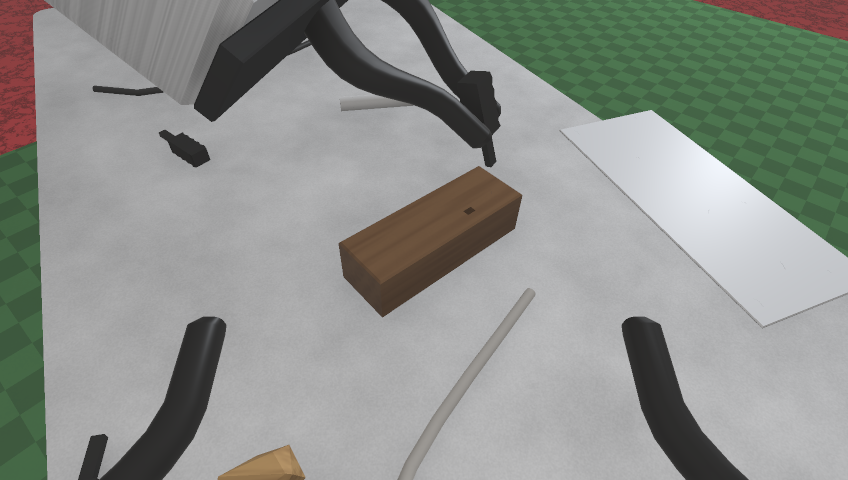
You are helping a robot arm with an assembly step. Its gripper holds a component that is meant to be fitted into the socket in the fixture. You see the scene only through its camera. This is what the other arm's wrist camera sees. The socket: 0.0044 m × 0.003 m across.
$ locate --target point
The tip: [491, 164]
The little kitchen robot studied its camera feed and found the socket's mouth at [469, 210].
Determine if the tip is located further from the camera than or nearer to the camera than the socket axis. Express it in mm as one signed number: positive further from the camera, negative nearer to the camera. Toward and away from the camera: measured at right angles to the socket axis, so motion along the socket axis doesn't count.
1.8
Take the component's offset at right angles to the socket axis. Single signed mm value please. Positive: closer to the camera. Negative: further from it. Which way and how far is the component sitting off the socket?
-1.8
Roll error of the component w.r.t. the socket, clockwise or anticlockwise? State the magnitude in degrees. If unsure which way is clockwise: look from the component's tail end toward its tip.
Hard to tell from this view: probably between 8° clockwise and 29° anticlockwise. A closer look or another angle would help.
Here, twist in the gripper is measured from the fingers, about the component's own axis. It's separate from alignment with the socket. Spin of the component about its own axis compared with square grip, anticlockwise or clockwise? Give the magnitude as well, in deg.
Can't tell exactly from this view: probably between 45° clockwise and 9° clockwise. A closer look or another angle would help.
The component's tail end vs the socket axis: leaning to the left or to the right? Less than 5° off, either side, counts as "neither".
left
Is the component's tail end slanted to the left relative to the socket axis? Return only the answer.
yes
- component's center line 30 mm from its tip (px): [476, 92]
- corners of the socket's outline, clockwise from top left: [463, 211], [470, 206], [475, 210], [468, 215]
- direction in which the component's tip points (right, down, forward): [0.25, 0.72, 0.64]
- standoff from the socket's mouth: 23.8 mm
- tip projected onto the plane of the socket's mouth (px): [483, 209]
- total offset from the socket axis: 6.2 mm
